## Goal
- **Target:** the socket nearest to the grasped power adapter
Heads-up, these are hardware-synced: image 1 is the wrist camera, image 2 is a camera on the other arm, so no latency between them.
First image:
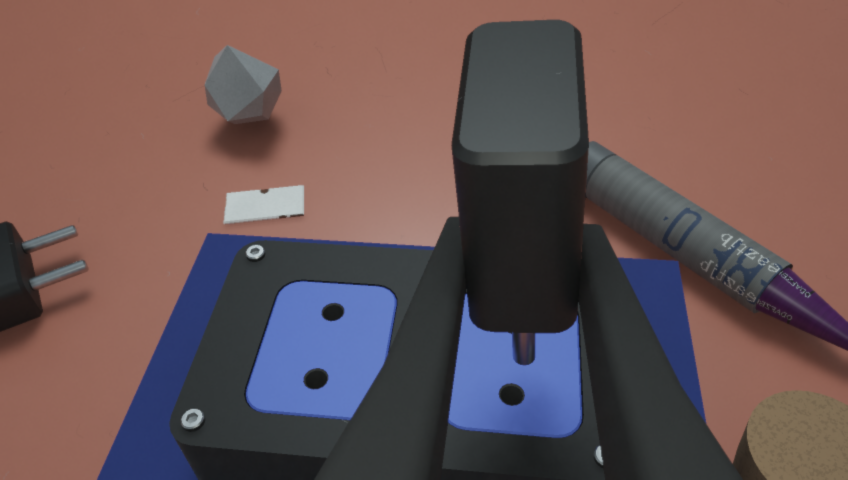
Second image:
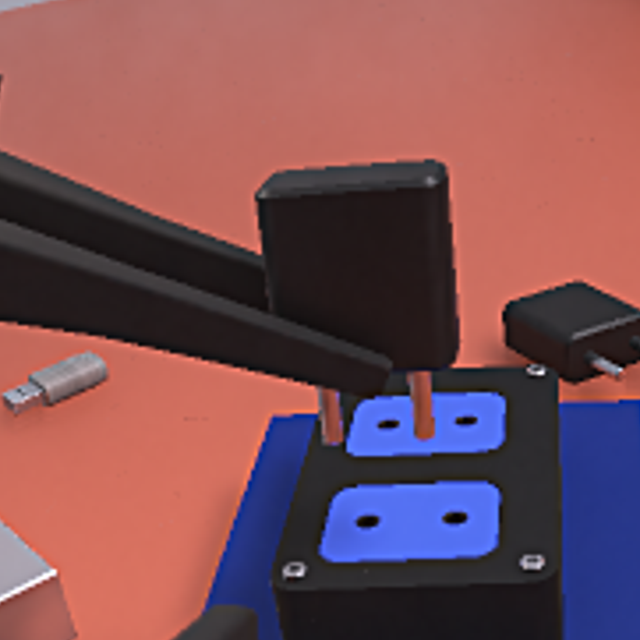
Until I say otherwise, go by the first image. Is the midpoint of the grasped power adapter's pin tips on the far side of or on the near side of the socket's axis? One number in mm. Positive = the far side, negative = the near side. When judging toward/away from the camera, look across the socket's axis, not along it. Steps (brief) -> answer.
The first image: tip at [524, 318], socket at [512, 358]
The second image: tip at [379, 439], socket at [411, 519]
Let g be the gap along the axis, d the offset away from the first image's camera, and s the offset to the right in the first image
s ≈ 1.7 mm
In the first image it looks 8.2 mm out along the axis: 0.57 g + 0.82 d - 0.01 s = 8.2
In the second image it looks 17.1 mm out along the axis: 0.85 g - 0.11 d - 0.52 s = 17.1
Solving: g = 20.6 mm, d = -4.3 mm
So: -4.3

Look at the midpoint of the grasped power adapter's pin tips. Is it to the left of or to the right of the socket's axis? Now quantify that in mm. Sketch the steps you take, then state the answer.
Tip at [524, 318], socket at [512, 358]
Gap along the axis ≈ 20.7 mm
Pushed straight in, it lands at [518, 375]
Its miss has a component of 7.5 px right
Scale that way ≈ 4.5 px/mm
Offset = 7.5 / 4.5 = 1.7 mm
So: right, 1.7 mm
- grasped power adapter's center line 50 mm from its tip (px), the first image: [521, 115]
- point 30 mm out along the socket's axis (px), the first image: [521, 270]
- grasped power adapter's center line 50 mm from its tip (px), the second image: [354, 205]
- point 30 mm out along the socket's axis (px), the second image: [397, 395]
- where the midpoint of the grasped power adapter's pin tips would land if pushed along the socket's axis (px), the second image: [389, 523]
